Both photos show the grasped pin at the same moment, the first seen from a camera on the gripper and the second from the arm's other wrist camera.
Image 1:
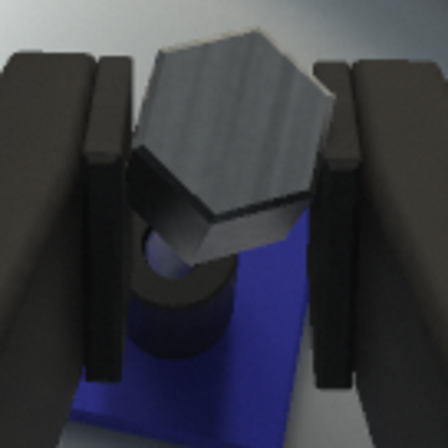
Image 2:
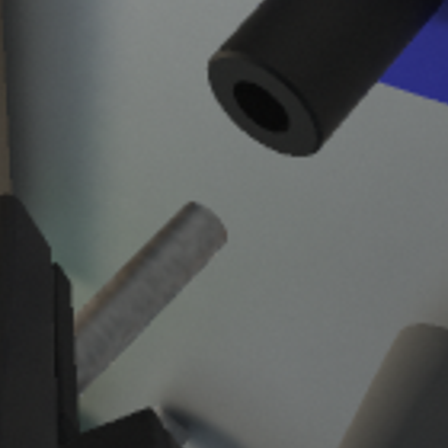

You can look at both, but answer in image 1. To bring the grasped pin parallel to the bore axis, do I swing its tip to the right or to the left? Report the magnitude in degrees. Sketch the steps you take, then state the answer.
Tip at (172, 251)
30 mm back along its center line: (221, 151)
If it were straight, that would be at (170, 123)
The difference has a component of 50.2 px to the right
At about 15.0 px/mm, that's 50.2 / 15.0 = 3.3 mm
Its tail end leans asin(3.3 / 30) = 6° that way, so its tip points to the left
=> Right, 6 degrees
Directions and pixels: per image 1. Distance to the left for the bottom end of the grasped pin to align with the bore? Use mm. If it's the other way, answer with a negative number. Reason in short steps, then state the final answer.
Tip at (172, 251), bore at (173, 244)
Gap along the axis ≈ 12.9 mm
Pushed straight in, it lands at (173, 293)
Its miss has a component of 1.6 px to the left
Scale that way ≈ 11.29 px/mm
Offset = 1.6 / 11.29 = 0.1 mm
=> -0.1
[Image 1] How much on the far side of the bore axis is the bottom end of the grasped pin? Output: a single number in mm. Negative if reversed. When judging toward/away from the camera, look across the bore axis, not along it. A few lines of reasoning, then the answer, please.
Image 1: tip at (172, 251), bore at (173, 244)
Image 2: tip at (205, 224), bore at (261, 107)
Let g be the gap along the axis, d the offset away from image 1's camera, and s the offset to the right in image 1
s ≈ -0.1 mm
In image 1 it looks -0.6 mm out along the axis: 0.28 g + 0.96 d = -0.6
In image 2 it looks 9.8 mm out along the axis: 0.88 g + 0.38 d - 0.28 s = 9.8
Solving: g = 13.0 mm, d = -4.4 mm
=> -4.4
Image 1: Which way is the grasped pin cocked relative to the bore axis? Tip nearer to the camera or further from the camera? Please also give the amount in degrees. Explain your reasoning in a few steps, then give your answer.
Tip at (172, 251)
30 mm back along its center line: (221, 151)
If it were straight, that would be at (170, 123)
The difference has a component of 26.9 px nearer to the camera
At about 14.34 px/mm, that's 26.9 / 14.34 = 1.9 mm
Its tail end leans asin(1.9 / 30) = 4° that way, so its tip points further from the camera
=> Further, 4 degrees
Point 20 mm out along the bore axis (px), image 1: (173, 171)
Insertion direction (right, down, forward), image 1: [0.01, 0.49, 0.87]
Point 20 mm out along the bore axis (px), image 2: (112, 275)
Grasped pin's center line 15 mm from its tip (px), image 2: (82, 350)
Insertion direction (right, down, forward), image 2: [0.65, -0.61, 0.45]
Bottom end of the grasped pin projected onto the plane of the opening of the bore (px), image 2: (300, 114)
